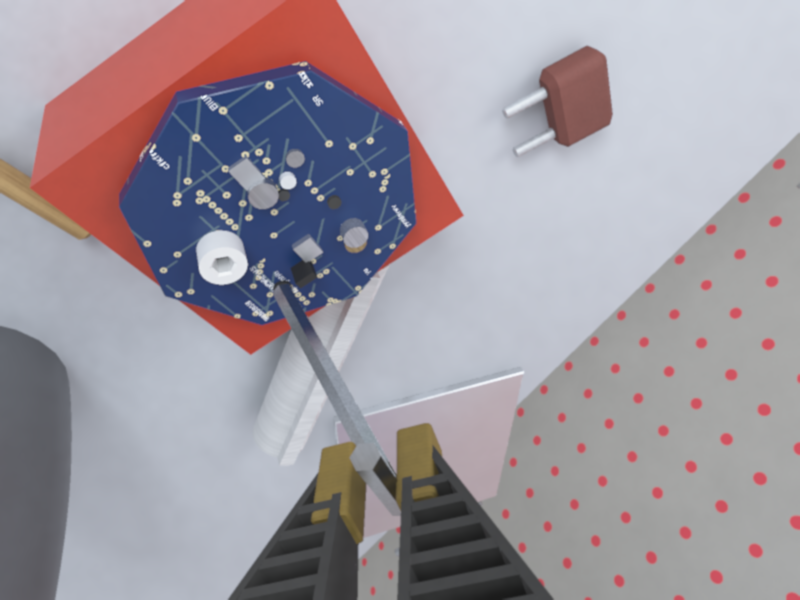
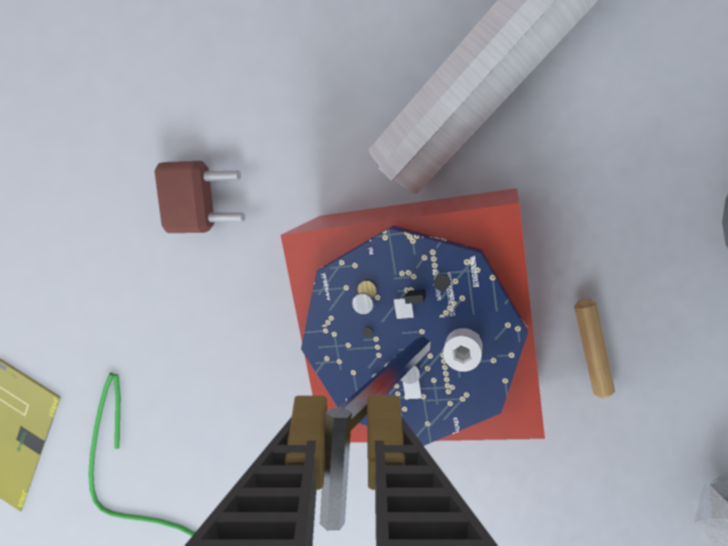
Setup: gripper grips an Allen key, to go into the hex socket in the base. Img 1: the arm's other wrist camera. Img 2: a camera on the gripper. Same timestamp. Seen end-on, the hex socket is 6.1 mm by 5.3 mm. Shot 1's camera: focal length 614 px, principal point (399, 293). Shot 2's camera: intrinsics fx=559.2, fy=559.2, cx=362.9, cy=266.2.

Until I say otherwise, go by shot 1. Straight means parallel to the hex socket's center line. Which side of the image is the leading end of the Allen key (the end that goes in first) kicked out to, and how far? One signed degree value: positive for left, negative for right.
9°
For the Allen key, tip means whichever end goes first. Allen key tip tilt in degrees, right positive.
-9
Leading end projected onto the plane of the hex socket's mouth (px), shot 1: (274, 264)
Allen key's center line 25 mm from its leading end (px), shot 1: (318, 356)
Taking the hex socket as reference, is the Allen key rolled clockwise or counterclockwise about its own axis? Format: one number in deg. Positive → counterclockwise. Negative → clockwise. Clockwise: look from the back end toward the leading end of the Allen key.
-12
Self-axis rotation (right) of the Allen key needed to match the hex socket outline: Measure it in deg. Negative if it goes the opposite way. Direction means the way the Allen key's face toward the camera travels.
-12
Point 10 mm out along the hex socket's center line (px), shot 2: (459, 365)
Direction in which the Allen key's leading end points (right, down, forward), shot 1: [-0.47, -0.64, 0.61]
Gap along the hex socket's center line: 11.5 mm
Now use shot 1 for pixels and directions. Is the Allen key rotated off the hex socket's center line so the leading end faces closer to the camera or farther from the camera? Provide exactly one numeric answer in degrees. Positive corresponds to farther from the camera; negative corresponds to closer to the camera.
-3
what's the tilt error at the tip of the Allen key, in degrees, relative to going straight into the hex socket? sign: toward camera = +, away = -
+3°
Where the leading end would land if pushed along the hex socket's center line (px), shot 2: (427, 331)
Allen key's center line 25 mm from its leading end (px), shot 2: (398, 367)
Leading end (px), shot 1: (282, 290)
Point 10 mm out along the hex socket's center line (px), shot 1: (228, 289)
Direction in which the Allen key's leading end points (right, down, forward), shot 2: [0.37, -0.13, 0.92]
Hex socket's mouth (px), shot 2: (462, 353)
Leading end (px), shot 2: (422, 344)
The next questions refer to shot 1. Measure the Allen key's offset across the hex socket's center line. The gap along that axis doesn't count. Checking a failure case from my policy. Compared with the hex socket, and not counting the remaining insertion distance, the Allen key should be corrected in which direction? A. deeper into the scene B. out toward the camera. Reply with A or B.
B
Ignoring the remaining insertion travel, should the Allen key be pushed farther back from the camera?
No.
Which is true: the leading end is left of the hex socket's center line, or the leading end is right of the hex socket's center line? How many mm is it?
13.4 mm right
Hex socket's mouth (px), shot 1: (223, 266)
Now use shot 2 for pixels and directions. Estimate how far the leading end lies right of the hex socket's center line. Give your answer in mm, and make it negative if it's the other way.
-13.1
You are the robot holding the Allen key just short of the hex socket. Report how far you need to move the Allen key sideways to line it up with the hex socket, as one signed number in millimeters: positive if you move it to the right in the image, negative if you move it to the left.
+13.1 mm
